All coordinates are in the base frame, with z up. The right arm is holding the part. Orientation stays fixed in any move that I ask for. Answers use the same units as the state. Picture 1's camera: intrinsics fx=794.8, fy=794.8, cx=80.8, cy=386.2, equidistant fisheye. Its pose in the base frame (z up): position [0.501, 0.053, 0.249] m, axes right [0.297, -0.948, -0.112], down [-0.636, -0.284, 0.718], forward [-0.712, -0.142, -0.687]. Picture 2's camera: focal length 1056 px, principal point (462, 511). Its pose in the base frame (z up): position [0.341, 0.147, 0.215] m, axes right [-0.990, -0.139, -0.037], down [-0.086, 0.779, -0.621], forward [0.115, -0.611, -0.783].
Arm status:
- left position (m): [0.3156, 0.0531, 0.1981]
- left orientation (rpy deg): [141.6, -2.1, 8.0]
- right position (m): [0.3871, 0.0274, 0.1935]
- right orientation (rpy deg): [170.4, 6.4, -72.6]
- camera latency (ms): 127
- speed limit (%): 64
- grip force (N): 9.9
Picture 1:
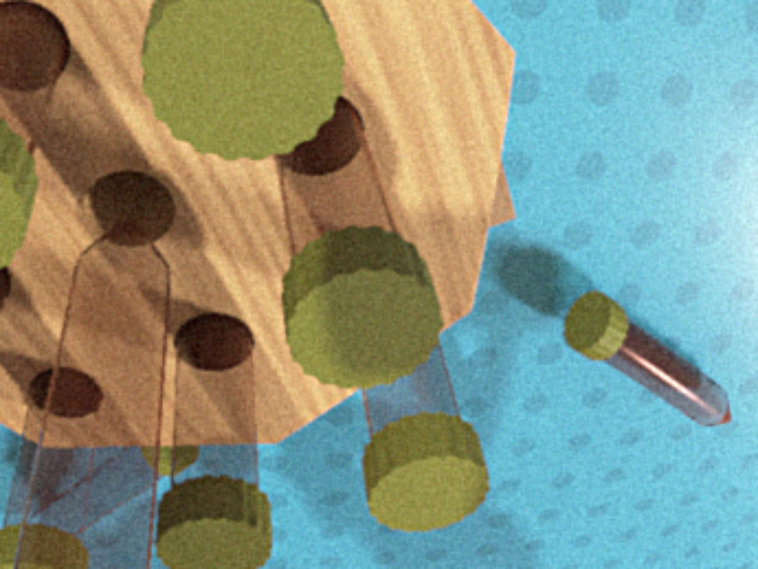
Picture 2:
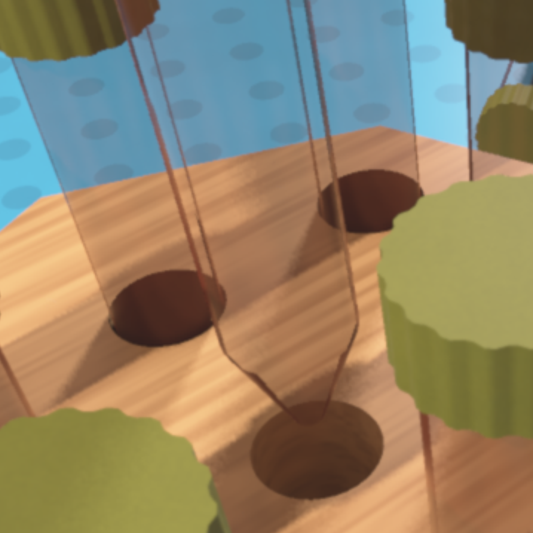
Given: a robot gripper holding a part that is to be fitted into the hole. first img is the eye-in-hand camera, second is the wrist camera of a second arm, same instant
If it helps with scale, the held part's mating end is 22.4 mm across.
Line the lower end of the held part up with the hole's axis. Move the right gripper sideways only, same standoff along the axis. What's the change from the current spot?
[-0.0003, 0.0004, 0.0000]
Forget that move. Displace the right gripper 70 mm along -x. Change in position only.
[-0.0700, 0.0000, 0.0000]
